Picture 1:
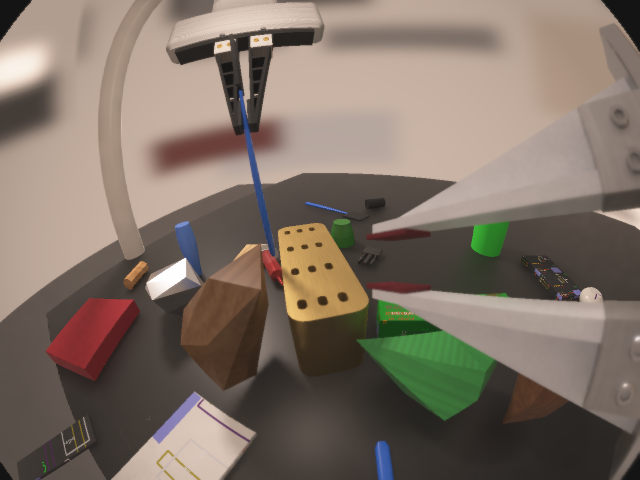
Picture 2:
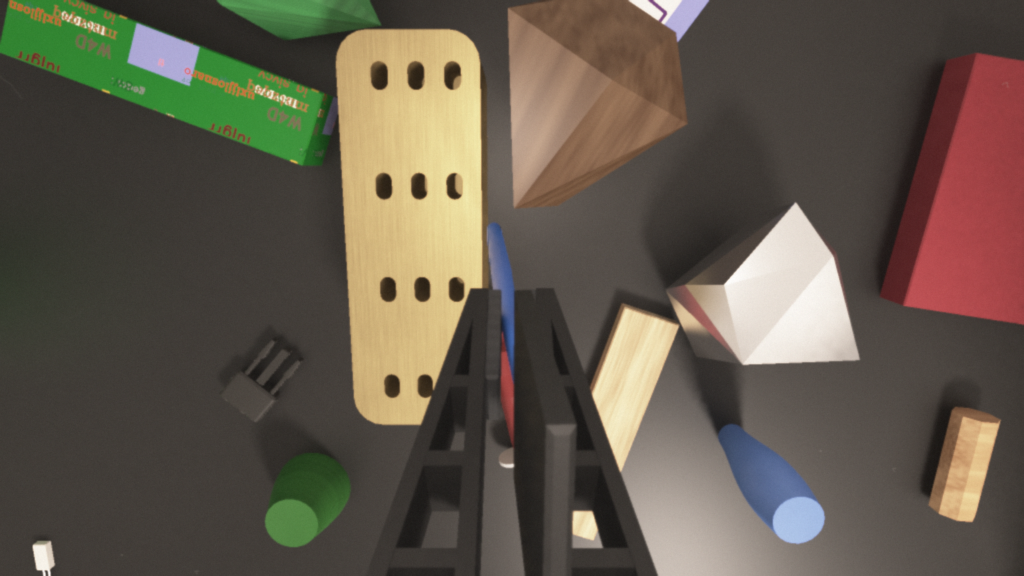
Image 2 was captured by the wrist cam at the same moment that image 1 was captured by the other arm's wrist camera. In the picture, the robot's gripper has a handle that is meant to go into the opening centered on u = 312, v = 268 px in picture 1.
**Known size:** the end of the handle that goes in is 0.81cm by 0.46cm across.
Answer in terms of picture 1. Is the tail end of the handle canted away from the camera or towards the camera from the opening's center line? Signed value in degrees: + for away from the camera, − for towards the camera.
5
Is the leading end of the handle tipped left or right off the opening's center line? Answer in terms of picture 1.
right
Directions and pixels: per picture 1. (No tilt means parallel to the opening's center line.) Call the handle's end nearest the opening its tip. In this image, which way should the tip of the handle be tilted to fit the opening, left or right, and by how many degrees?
Left, 4 degrees
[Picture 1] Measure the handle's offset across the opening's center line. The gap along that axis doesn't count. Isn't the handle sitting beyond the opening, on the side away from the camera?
Yes
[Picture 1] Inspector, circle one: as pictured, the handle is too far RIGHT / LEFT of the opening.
Left
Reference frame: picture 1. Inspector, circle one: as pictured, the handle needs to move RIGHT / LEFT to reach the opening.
Right
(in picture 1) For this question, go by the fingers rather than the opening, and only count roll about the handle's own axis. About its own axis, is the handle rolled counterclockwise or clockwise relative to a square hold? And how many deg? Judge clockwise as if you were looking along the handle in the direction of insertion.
0°
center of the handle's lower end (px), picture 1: (273, 255)
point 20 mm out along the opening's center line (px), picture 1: (309, 243)
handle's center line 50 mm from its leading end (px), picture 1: (258, 189)
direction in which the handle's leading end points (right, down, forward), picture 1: [0.15, 0.90, 0.40]
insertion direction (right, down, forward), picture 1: [0.07, 0.88, 0.47]
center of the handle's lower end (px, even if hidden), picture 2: (493, 232)
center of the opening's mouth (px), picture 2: (419, 186)
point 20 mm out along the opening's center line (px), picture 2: (409, 188)
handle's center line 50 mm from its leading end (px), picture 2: (500, 268)
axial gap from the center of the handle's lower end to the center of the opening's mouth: 8 mm
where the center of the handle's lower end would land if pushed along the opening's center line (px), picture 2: (494, 229)
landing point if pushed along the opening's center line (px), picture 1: (275, 264)
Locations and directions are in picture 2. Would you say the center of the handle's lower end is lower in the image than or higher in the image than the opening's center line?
lower
